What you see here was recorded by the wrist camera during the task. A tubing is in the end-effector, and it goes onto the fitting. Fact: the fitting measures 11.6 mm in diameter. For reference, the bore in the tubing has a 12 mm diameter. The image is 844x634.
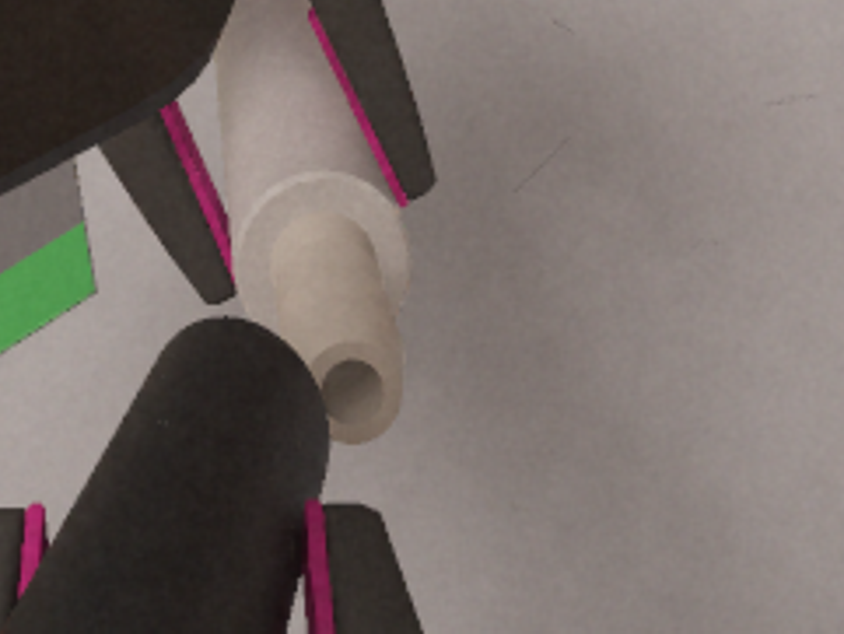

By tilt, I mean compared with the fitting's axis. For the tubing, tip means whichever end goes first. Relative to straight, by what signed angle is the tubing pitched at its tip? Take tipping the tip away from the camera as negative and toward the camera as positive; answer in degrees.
-10°

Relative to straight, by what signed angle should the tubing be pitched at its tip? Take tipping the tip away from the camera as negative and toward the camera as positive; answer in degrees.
+10°

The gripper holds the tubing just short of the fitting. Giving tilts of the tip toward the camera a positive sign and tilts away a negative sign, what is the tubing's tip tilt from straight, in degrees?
-10°

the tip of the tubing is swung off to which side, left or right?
right

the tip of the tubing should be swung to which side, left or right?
left

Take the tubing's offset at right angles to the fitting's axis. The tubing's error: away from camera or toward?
Toward the camera.

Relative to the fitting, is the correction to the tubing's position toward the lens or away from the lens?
Away from the lens

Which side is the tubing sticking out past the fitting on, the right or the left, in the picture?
left
